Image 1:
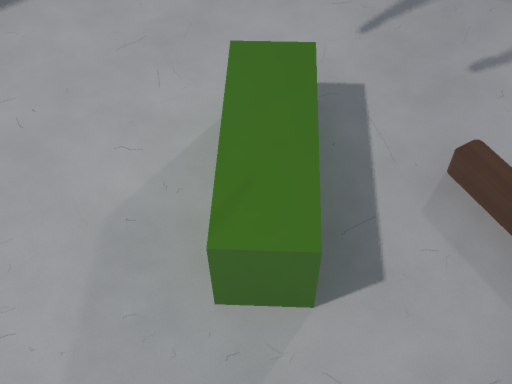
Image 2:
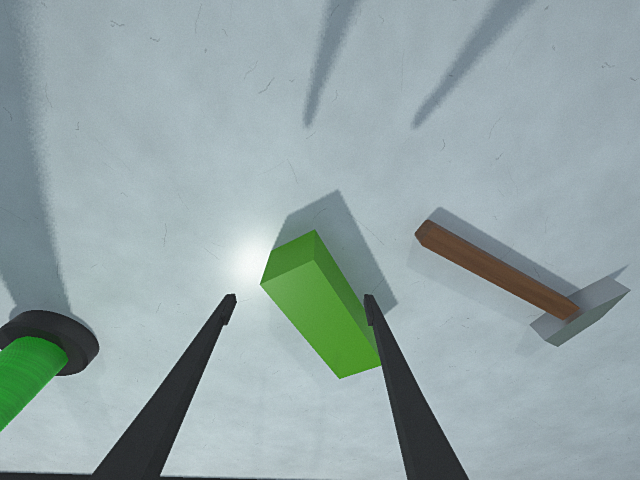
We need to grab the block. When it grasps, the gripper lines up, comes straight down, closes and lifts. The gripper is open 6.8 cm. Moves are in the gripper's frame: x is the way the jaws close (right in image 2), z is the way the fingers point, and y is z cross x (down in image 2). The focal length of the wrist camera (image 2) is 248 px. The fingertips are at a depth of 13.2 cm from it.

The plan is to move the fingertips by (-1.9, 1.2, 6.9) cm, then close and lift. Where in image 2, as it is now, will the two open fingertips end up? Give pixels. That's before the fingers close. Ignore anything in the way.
(240, 249) and (325, 250)

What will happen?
A finger catches its edge, and pushes it aside.
